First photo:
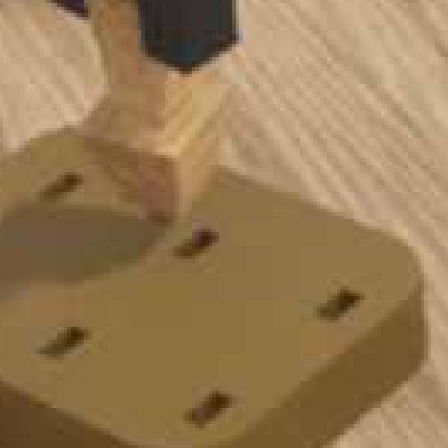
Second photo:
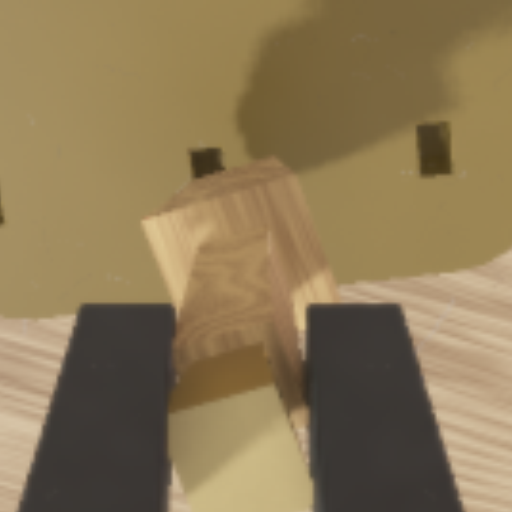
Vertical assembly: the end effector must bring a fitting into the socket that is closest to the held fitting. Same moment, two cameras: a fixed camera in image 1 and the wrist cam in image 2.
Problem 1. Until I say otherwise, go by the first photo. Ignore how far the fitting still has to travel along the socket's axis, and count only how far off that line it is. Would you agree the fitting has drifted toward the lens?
No
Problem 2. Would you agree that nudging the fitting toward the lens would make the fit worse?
No
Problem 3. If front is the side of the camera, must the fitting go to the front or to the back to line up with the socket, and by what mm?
To the front, 3.8 mm.
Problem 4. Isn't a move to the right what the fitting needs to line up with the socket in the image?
Yes
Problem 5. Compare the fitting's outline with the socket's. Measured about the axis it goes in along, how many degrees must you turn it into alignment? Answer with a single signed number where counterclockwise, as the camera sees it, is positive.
-13 degrees
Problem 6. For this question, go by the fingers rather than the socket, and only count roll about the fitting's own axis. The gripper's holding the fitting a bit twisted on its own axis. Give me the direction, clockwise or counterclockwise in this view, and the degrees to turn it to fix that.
Clockwise, 19°
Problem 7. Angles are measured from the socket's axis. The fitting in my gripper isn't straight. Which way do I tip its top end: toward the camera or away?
Away from the camera.
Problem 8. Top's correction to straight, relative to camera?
5° away from the camera.
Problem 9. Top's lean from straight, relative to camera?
5° toward the camera.
